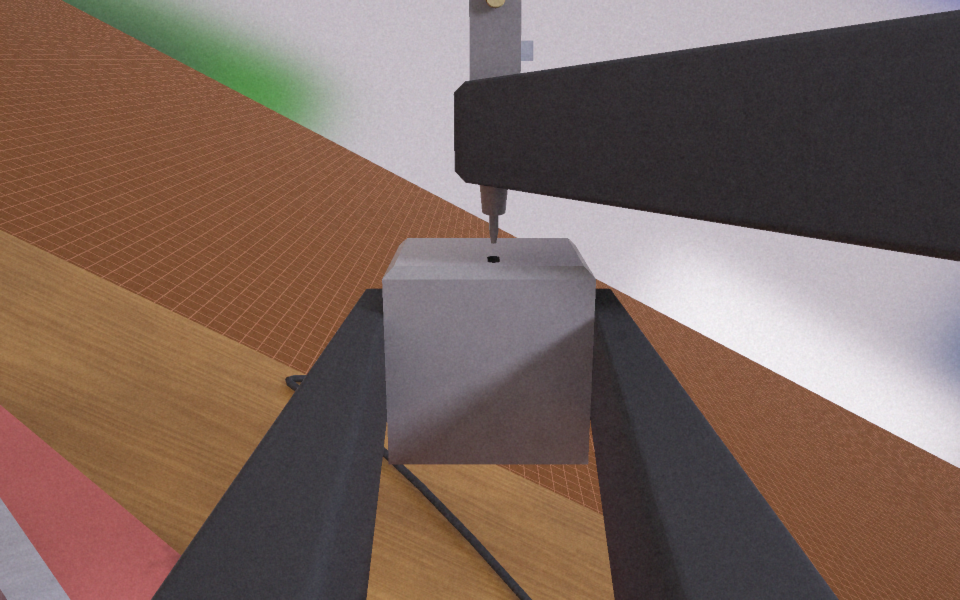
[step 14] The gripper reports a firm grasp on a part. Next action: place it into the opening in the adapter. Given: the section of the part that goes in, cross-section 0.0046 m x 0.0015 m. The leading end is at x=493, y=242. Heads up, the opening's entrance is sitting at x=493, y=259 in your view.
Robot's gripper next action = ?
It's lined up and straight, so guide it straight in.

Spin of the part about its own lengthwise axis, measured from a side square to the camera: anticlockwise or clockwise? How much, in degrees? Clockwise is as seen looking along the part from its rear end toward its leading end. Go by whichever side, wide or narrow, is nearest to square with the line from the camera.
Anticlockwise, 1 degree

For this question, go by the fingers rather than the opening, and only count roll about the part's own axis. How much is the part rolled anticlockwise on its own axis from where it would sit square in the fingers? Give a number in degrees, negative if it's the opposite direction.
0

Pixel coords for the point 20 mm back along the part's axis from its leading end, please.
x=494, y=120

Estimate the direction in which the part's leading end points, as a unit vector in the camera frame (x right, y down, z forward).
[0.00, 0.96, 0.27]

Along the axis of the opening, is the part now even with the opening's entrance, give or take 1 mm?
No

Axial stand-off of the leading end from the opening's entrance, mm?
3 mm

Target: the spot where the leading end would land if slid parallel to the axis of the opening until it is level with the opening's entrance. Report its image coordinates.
x=493, y=259
